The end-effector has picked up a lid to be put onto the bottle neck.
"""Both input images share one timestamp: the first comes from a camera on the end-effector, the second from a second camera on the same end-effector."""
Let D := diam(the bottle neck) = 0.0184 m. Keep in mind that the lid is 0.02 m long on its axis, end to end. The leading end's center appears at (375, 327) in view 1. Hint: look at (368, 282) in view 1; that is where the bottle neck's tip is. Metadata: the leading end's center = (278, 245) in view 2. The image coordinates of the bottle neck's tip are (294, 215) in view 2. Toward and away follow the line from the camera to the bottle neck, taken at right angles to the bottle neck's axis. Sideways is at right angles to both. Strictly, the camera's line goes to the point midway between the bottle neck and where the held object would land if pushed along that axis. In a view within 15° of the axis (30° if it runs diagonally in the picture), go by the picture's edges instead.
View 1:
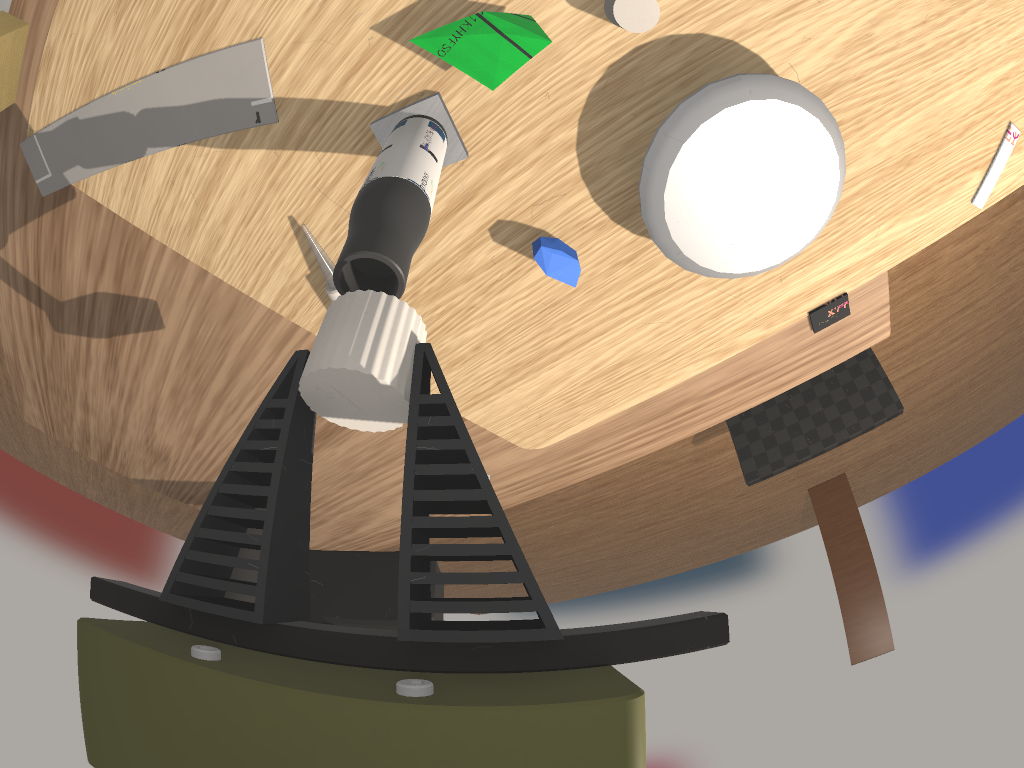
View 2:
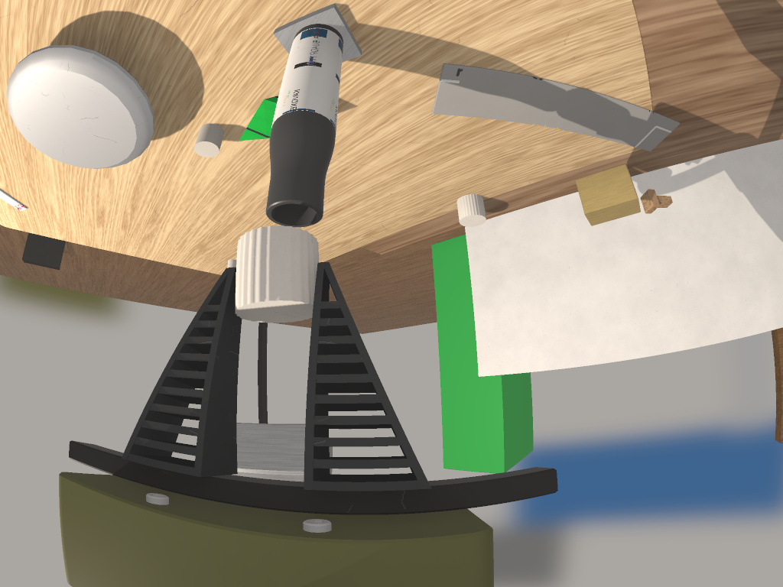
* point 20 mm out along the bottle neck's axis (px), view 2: (290, 275)
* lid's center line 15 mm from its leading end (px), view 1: (360, 381)
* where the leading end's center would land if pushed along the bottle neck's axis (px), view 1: (384, 294)
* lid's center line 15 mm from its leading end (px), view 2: (277, 294)
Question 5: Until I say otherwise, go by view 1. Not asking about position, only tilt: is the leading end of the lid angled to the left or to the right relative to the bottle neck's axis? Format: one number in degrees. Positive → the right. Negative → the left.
3
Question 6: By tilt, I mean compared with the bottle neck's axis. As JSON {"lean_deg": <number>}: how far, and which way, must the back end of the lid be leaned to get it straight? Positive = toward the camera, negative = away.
{"lean_deg": 4}
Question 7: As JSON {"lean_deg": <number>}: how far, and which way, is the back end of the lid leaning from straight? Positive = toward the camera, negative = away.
{"lean_deg": -4}
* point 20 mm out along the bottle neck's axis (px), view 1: (351, 342)
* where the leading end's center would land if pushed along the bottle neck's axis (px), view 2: (281, 210)
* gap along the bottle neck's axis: 11.7 mm
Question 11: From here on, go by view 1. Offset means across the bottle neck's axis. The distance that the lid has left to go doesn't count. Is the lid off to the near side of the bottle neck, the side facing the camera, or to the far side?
far
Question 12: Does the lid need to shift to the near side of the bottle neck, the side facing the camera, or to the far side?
near
